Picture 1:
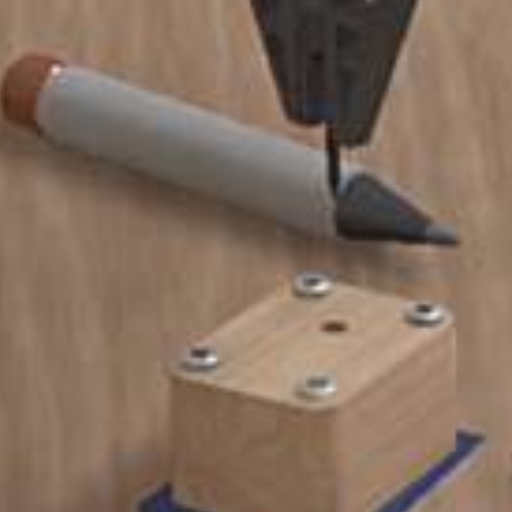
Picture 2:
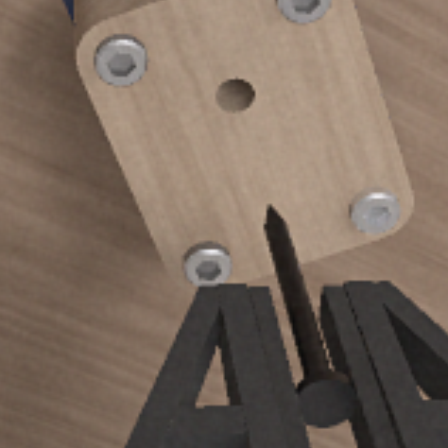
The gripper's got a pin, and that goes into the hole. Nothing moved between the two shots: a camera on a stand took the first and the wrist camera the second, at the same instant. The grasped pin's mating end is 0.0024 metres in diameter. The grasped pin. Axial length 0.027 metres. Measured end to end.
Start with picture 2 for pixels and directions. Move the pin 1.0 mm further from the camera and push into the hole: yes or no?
Yes. It's already straight, so go ahead.

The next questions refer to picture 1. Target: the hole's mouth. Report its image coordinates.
[333, 327]

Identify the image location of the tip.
[334, 201]

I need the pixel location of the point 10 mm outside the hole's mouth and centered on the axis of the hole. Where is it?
[331, 276]

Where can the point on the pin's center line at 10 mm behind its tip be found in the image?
[333, 148]

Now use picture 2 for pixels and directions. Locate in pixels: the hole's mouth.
[235, 95]

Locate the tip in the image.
[269, 205]

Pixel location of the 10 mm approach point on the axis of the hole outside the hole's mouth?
[247, 140]

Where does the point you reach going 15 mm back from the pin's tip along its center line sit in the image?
[297, 303]

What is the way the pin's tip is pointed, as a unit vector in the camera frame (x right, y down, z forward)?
[-0.04, -0.41, 0.91]

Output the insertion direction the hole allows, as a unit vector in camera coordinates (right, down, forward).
[-0.05, -0.41, 0.91]

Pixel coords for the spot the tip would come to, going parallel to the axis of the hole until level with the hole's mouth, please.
[235, 88]

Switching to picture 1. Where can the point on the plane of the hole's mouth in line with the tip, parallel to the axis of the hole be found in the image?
[337, 325]
